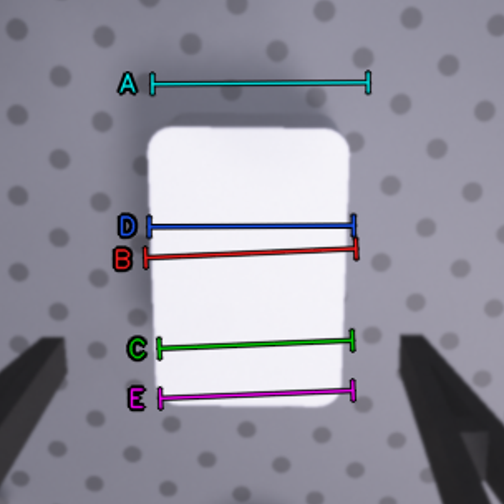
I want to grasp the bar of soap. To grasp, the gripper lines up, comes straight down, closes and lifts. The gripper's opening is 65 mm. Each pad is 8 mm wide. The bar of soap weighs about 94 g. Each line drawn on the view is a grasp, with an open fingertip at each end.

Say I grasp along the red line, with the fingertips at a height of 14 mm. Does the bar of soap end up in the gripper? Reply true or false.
true
